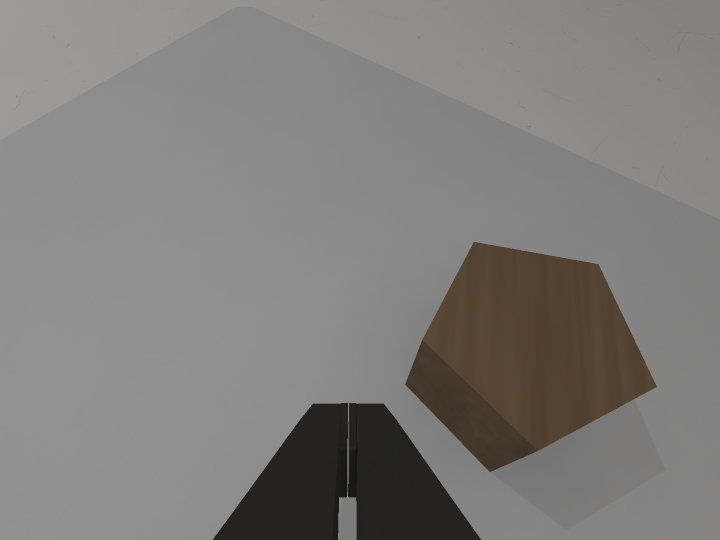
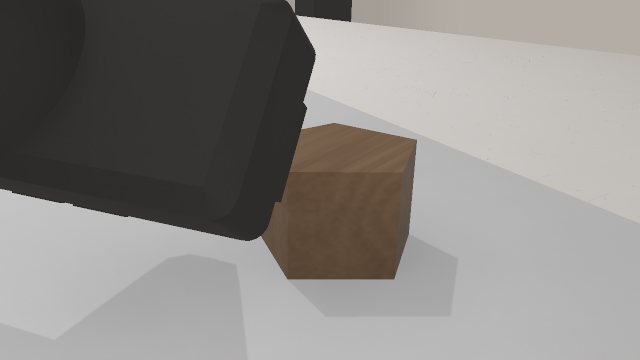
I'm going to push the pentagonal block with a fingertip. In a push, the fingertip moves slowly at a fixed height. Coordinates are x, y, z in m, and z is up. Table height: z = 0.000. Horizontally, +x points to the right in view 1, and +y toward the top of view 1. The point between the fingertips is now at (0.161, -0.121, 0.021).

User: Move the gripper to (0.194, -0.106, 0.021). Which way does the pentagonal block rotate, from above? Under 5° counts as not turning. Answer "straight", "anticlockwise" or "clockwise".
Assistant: straight
